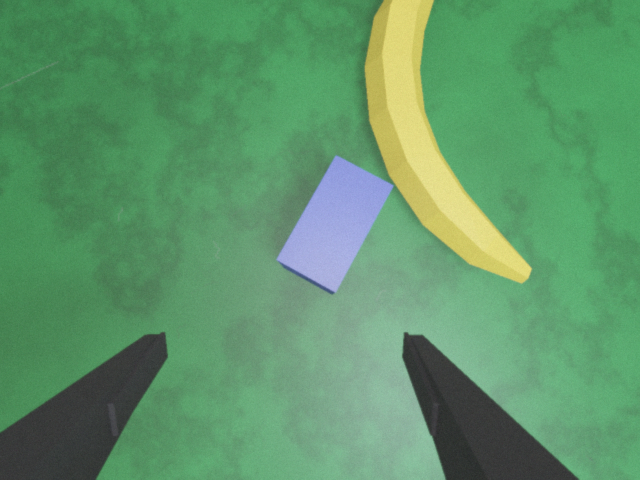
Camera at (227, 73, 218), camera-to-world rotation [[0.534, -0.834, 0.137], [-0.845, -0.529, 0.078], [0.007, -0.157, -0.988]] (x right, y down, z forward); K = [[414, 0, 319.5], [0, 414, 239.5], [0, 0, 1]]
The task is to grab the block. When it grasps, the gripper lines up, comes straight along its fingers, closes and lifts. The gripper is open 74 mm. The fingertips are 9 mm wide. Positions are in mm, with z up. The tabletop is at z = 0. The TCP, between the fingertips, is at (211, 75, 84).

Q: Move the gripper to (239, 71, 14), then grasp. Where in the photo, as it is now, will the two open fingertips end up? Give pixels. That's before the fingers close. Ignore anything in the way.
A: (258, 288) and (409, 288)

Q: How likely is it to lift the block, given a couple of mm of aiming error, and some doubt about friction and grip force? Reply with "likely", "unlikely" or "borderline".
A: unlikely

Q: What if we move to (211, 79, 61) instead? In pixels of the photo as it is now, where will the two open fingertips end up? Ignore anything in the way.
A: (180, 332) and (380, 332)

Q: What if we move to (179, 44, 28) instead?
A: (228, 436) and (400, 436)

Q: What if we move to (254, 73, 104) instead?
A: (237, 224) and (500, 225)

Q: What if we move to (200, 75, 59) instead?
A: (173, 364) and (373, 364)

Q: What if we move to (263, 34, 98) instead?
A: (371, 273) and (624, 273)

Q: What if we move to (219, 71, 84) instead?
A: (193, 332) and (427, 332)

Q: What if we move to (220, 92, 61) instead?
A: (166, 294) and (363, 294)
